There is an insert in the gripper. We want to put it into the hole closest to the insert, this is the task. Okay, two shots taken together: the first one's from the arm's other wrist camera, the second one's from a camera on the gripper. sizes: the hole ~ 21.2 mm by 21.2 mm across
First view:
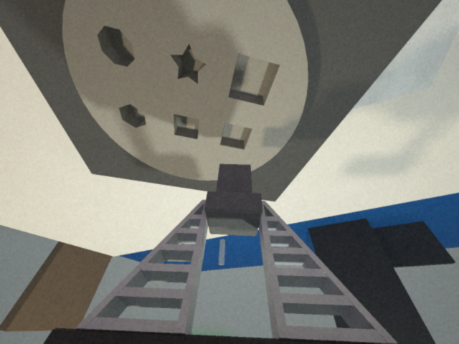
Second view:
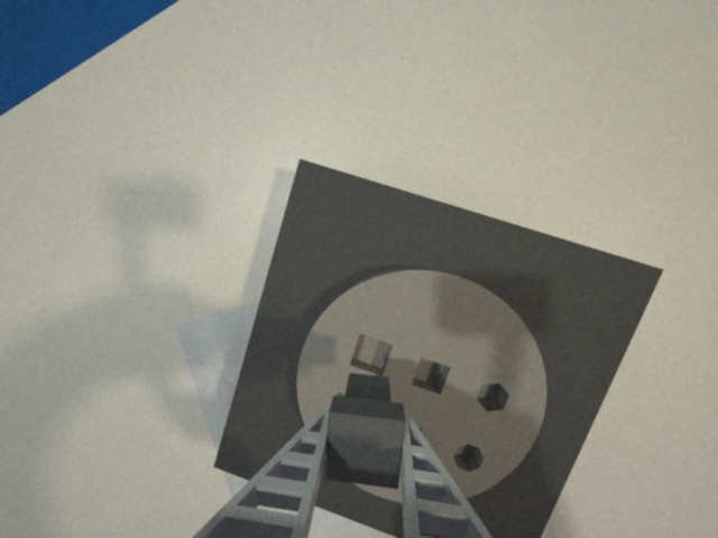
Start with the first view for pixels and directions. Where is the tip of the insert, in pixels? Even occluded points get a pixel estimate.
(234, 173)

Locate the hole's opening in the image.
(235, 137)

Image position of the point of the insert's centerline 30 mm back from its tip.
(233, 215)

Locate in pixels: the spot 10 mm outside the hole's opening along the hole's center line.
(235, 145)

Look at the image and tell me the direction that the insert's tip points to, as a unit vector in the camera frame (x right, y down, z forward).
[0.05, -0.72, 0.69]

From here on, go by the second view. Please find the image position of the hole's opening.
(371, 355)

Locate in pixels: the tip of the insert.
(367, 391)

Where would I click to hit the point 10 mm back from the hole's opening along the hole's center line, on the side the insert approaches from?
(370, 362)

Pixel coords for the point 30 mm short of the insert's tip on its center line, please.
(364, 441)

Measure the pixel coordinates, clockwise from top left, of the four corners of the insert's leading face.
(351, 373), (386, 377), (383, 409), (349, 405)

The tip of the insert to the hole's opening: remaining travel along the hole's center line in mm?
39.4 mm

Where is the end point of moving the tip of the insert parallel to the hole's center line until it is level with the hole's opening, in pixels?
(370, 356)

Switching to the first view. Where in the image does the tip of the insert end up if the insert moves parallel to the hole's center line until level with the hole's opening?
(235, 136)

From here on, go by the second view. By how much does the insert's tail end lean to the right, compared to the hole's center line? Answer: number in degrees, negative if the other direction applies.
1

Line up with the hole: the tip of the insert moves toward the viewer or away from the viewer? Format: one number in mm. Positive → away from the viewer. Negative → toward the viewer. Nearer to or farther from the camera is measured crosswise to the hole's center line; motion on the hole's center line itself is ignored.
-1.0

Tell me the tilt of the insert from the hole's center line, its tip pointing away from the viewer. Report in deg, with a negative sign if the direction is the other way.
-2

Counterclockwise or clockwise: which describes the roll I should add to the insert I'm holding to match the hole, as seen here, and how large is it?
Clockwise, 13°.

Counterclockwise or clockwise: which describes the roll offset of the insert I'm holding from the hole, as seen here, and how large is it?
Counterclockwise, 13°.

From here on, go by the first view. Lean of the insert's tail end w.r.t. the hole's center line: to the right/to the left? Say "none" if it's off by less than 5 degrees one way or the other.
none
